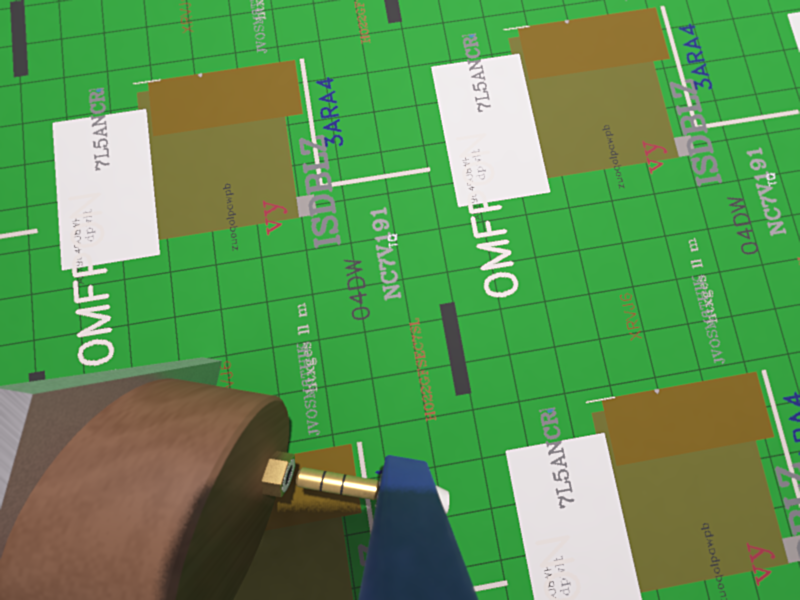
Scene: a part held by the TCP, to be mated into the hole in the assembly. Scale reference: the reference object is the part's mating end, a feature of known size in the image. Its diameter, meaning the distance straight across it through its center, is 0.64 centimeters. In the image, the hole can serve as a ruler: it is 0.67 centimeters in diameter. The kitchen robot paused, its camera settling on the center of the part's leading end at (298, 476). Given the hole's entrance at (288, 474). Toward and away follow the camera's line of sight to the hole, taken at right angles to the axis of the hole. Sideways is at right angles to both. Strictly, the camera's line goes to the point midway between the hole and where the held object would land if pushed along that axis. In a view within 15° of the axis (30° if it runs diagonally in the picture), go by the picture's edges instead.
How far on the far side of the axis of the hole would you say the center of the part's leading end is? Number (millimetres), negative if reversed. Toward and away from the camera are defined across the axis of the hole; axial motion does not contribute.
0
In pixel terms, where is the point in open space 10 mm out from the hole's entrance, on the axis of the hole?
(315, 479)
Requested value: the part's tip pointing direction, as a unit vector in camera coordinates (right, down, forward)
[-0.99, -0.16, 0.01]
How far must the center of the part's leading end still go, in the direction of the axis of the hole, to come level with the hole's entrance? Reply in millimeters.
3 mm
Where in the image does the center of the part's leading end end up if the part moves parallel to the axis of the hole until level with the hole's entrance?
(288, 474)
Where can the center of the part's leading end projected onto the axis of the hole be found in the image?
(298, 476)
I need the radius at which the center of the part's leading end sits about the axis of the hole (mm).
0 mm
